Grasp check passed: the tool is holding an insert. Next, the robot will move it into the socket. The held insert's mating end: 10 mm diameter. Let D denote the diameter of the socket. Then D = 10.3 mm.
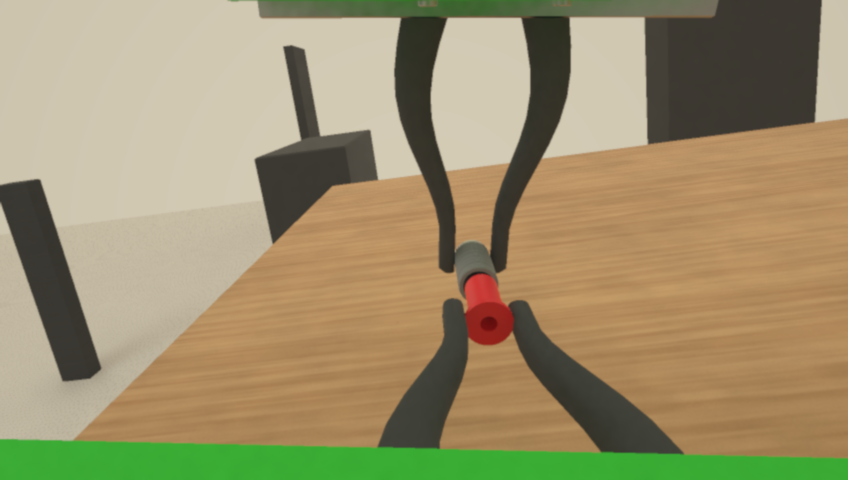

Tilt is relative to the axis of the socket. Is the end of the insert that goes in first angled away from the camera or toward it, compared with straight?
toward

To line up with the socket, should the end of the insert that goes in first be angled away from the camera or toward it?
away

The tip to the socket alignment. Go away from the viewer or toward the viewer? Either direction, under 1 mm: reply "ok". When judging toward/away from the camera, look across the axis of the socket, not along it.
away
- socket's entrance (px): (478, 285)
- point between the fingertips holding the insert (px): (484, 309)
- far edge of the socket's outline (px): (482, 299)
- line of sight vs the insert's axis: 27°
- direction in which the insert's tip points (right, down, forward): [0.01, -0.34, 0.94]
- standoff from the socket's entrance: 8.2 mm
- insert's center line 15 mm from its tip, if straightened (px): (486, 310)
